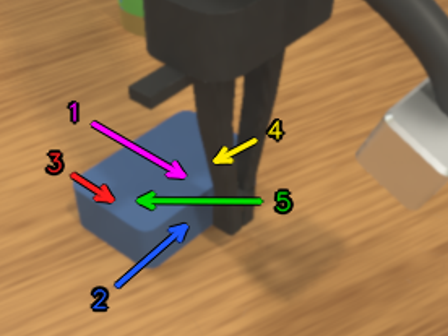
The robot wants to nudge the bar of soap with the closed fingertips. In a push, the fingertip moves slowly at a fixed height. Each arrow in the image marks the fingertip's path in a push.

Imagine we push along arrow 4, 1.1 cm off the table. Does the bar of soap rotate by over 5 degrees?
No
